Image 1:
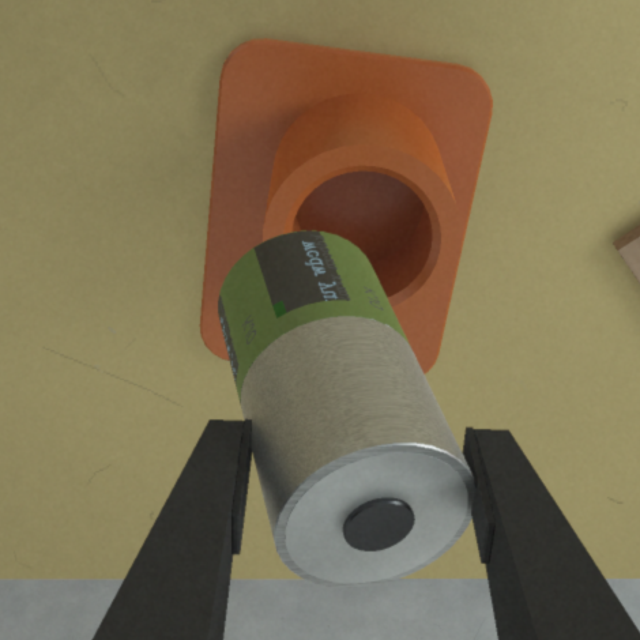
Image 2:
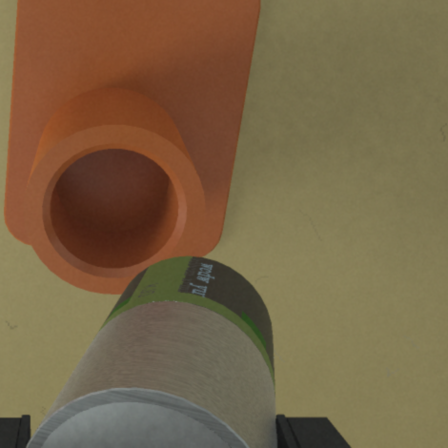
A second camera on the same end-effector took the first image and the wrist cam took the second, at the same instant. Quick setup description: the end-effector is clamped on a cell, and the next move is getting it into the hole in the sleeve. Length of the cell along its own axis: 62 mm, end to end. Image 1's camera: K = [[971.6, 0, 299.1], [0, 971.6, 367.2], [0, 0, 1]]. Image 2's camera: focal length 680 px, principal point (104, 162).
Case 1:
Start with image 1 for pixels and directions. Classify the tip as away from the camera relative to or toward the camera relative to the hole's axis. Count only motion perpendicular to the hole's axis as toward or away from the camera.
toward

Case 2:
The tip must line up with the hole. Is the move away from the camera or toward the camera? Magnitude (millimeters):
away, 7.8 mm

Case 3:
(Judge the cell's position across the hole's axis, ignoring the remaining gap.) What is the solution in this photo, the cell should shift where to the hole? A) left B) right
B

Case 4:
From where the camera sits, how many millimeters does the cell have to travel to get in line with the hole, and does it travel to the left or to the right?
14.6 mm, to the right

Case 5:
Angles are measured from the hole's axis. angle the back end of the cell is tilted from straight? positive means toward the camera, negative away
-10°

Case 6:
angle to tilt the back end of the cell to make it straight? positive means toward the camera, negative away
+10°

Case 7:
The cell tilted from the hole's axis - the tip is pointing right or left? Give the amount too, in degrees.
left, 13°

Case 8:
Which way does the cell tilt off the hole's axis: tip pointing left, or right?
left
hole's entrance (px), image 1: (361, 242)
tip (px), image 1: (297, 299)
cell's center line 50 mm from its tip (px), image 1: (359, 472)
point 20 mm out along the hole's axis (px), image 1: (364, 274)
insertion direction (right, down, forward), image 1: [0.03, -0.49, 0.87]
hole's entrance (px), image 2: (114, 212)
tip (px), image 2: (191, 332)
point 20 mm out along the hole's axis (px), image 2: (116, 243)
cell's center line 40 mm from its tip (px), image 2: (165, 429)
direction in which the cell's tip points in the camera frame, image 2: [0.22, -0.13, 0.97]
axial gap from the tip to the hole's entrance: 49.3 mm
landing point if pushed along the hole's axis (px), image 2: (167, 236)
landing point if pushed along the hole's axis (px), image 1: (303, 213)
